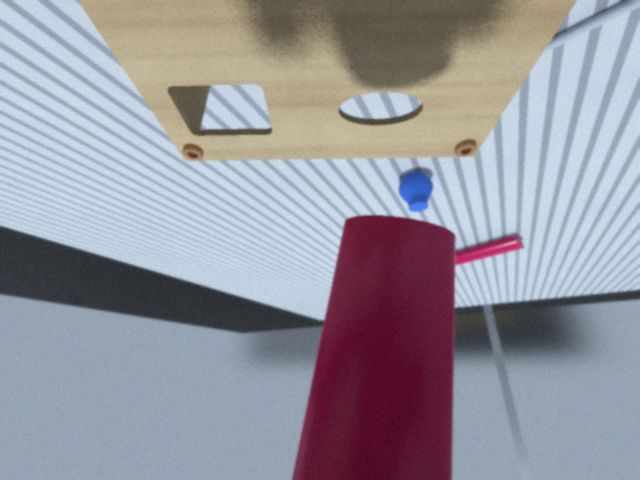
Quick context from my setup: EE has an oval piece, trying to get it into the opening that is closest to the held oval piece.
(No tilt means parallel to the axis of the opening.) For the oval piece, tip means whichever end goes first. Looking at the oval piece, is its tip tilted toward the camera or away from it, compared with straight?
away

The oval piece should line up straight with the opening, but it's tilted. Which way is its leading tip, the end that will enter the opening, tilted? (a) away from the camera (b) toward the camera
a

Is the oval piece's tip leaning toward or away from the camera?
It's leaning away from the camera.

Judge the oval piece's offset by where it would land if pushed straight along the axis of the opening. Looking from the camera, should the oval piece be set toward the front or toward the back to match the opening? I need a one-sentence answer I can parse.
It should be set toward the back.

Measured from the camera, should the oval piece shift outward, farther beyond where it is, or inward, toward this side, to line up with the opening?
Outward

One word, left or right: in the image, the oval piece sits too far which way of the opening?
right

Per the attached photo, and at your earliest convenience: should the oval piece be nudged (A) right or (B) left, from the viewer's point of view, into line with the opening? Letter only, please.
B

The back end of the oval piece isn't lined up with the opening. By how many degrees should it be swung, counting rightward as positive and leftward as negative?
+11°

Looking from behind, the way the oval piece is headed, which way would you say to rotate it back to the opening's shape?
Clockwise.
